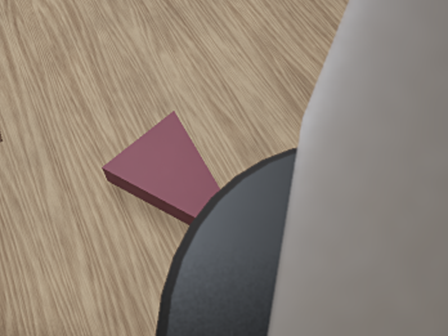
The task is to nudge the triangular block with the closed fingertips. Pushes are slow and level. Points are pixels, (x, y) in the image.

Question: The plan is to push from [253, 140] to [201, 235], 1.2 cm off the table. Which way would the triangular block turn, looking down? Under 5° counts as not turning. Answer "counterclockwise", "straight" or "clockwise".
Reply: clockwise
